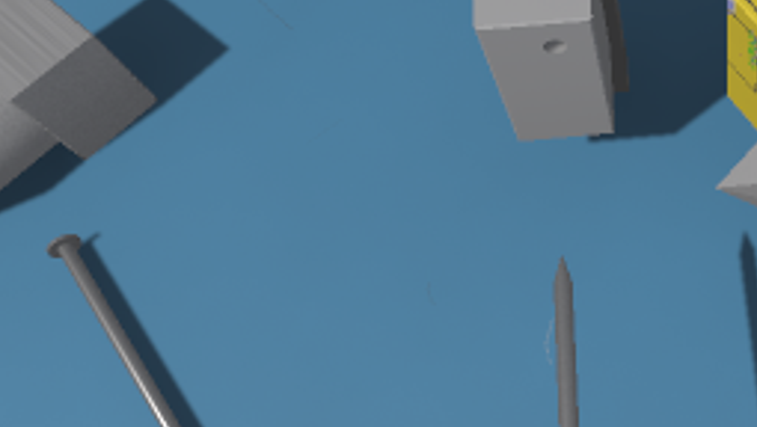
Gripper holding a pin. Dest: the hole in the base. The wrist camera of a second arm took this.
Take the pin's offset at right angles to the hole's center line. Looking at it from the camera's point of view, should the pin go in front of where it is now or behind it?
front
